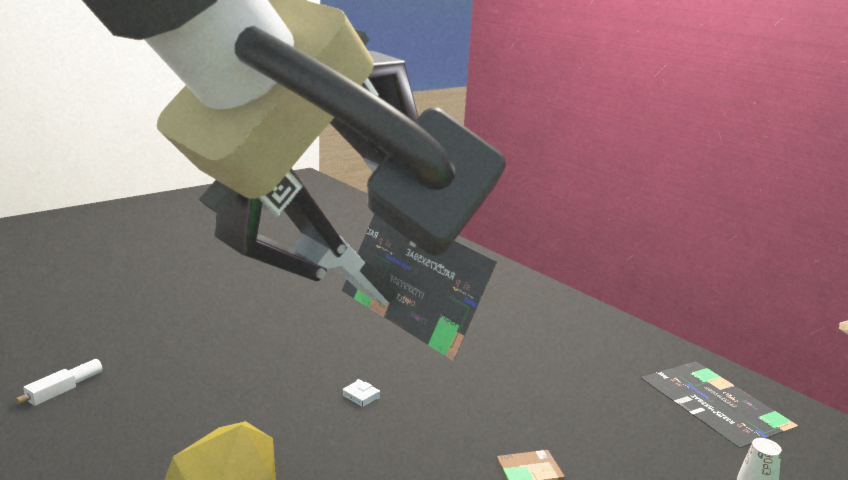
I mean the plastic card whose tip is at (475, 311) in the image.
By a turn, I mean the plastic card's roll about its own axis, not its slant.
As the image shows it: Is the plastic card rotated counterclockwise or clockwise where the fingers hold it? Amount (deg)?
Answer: counterclockwise, 22.8°
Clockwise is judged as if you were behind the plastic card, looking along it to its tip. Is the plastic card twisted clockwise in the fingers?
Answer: yes
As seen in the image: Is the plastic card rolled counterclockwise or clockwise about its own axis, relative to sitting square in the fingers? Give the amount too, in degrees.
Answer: counterclockwise, 22.8°
